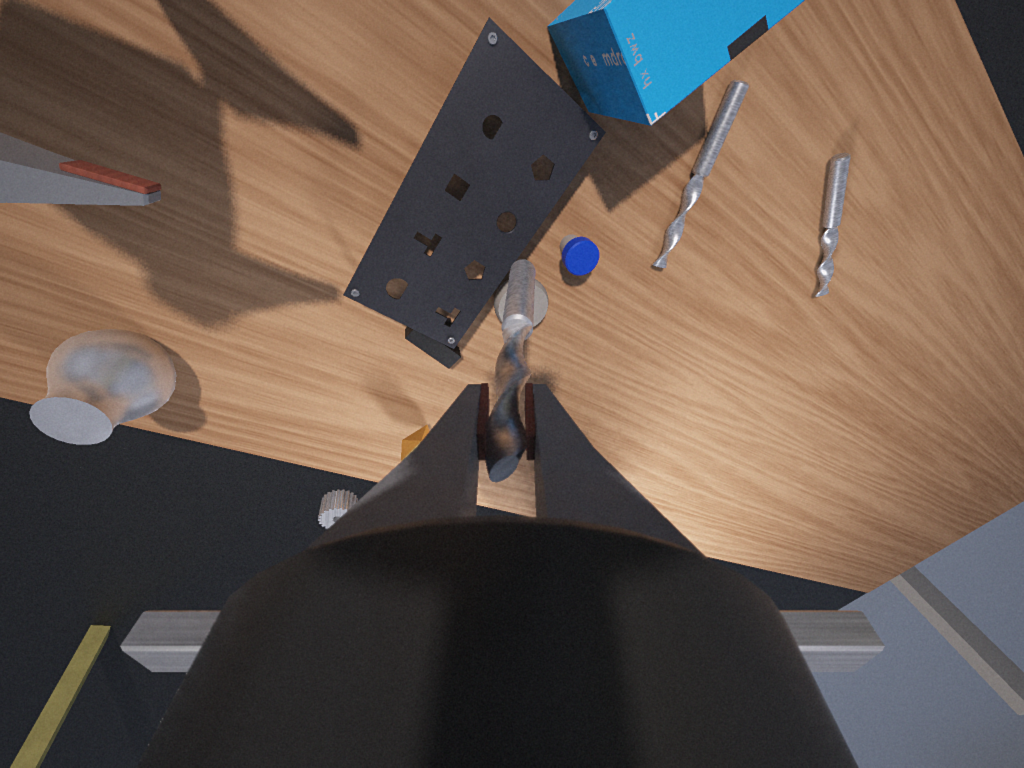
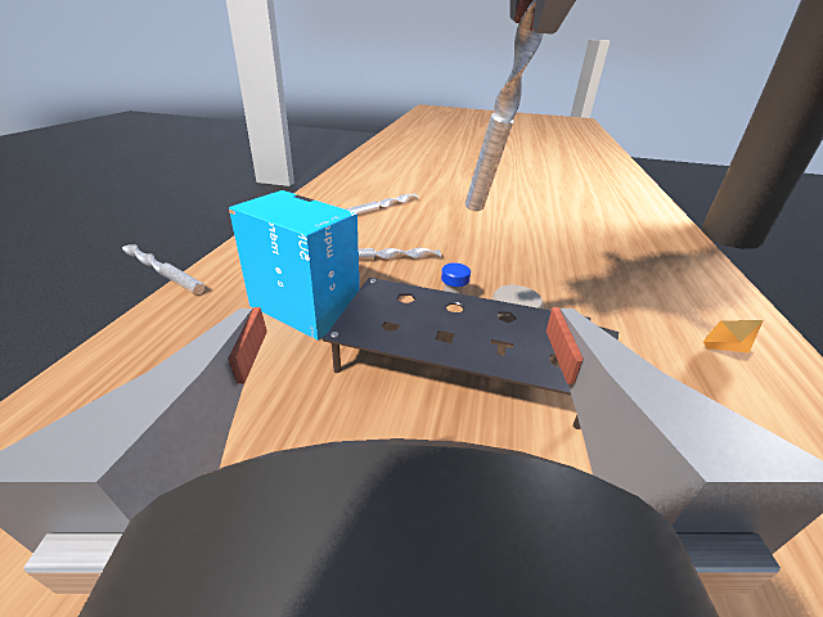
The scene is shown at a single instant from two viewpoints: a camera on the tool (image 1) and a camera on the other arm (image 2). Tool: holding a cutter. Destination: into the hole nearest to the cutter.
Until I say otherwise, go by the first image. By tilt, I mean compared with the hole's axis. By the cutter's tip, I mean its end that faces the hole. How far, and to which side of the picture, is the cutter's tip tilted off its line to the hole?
15° to the right
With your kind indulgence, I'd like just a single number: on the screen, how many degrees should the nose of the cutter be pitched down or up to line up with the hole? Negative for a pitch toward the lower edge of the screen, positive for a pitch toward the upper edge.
-2°
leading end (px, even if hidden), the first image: (522, 270)
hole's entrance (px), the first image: (506, 222)
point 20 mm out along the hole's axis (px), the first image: (513, 232)
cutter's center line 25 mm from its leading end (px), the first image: (520, 295)
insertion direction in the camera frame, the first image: [-0.20, -0.59, 0.78]
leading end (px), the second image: (473, 206)
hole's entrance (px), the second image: (454, 307)
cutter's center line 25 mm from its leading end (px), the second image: (486, 167)
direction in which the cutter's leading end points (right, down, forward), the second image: [-0.16, 0.66, 0.73]
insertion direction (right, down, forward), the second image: [-0.04, 0.83, 0.56]
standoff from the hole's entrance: 75.3 mm
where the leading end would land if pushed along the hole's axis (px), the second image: (459, 312)
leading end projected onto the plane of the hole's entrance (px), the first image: (495, 223)
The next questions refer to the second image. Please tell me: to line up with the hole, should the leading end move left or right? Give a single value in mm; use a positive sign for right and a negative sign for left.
-3.7
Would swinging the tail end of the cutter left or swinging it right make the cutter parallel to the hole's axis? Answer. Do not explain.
left
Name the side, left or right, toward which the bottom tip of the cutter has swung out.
left
